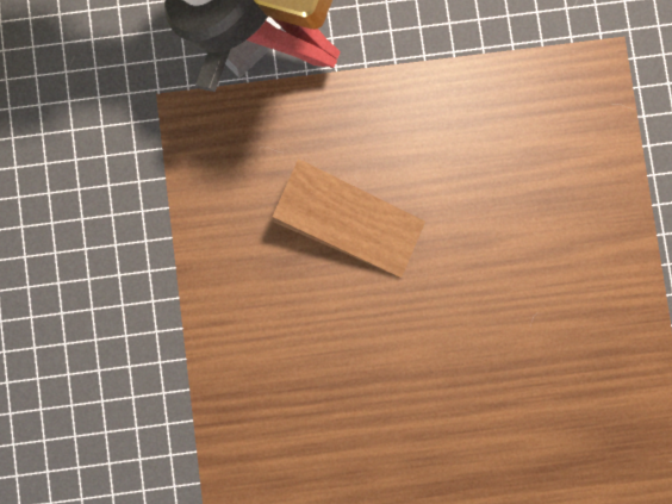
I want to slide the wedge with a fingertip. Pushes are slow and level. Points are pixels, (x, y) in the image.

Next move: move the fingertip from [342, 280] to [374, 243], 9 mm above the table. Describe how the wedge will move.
It slides, and turns counterclockwise by about 25° (seen from above).
